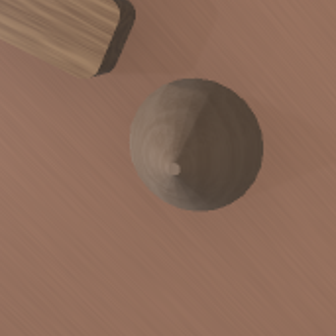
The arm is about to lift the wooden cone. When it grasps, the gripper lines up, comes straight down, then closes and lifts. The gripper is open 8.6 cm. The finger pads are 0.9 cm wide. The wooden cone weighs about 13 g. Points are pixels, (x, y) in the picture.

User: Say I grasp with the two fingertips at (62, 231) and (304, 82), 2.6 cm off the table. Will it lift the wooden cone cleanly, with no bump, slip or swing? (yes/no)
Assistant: yes
